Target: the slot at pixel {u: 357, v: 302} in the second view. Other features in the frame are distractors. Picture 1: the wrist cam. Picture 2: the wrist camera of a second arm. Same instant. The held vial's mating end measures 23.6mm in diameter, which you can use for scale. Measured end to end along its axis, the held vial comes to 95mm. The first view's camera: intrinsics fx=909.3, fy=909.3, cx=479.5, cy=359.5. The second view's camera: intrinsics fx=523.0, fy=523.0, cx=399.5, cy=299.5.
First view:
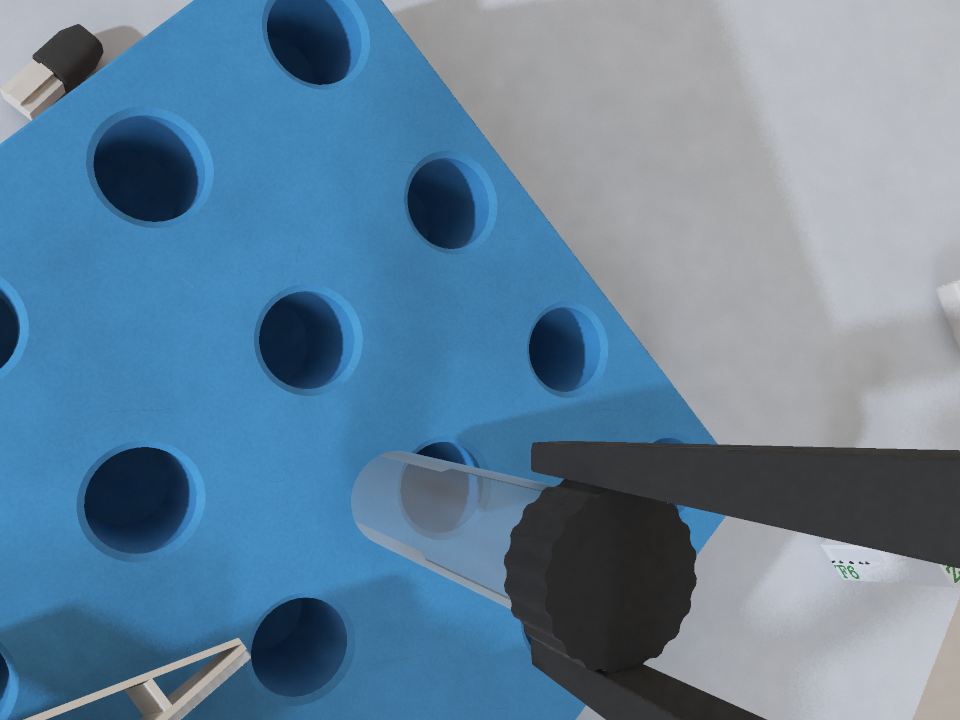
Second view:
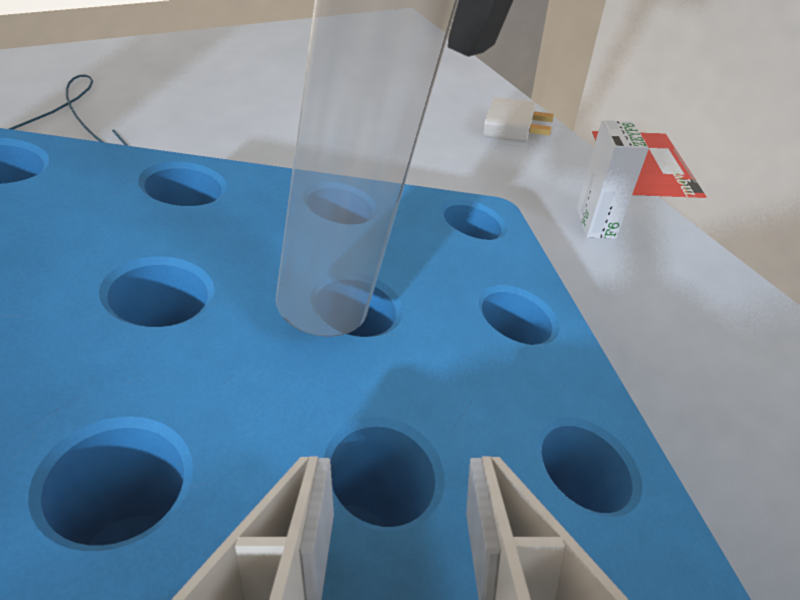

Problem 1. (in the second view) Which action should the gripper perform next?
Move the held vial 9.4 mm to the right and 16.7 mm away from the viewer. Then guide it straight in.
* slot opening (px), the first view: (445, 487)
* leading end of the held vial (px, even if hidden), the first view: (394, 497)
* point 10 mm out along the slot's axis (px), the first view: (461, 492)
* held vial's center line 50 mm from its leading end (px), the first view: (489, 531)
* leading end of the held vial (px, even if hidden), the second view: (321, 305)
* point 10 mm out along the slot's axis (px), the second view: (364, 277)
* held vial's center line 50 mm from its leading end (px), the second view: (360, 123)
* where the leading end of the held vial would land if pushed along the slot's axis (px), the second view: (315, 334)
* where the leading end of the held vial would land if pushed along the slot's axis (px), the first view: (378, 492)
